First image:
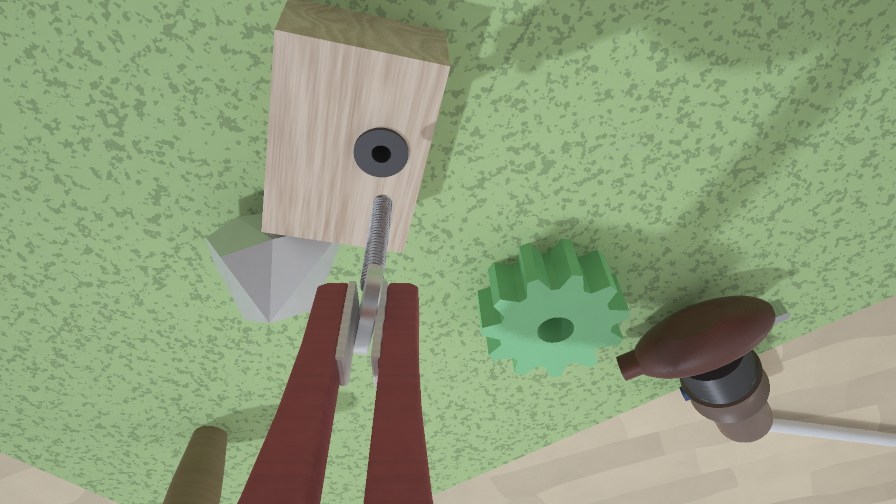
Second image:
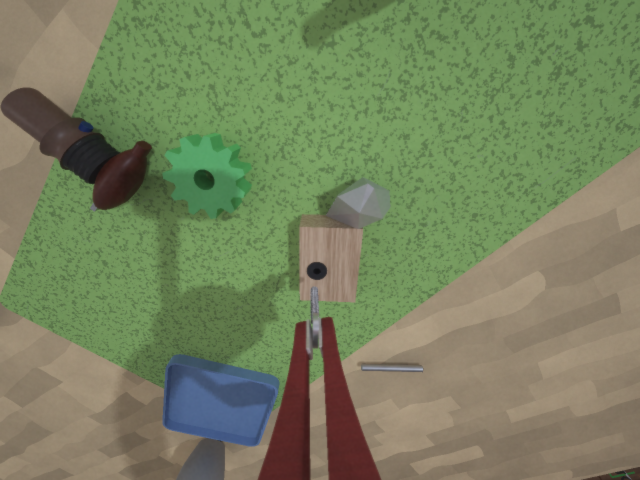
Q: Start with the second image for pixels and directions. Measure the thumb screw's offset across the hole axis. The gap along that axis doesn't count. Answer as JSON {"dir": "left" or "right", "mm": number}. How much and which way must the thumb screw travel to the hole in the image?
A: {"dir": "right", "mm": 1}
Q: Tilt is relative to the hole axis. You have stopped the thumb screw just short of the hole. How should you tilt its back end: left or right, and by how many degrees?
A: Left, 3°
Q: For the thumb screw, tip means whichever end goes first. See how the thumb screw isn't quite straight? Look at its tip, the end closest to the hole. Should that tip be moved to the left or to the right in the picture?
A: Right
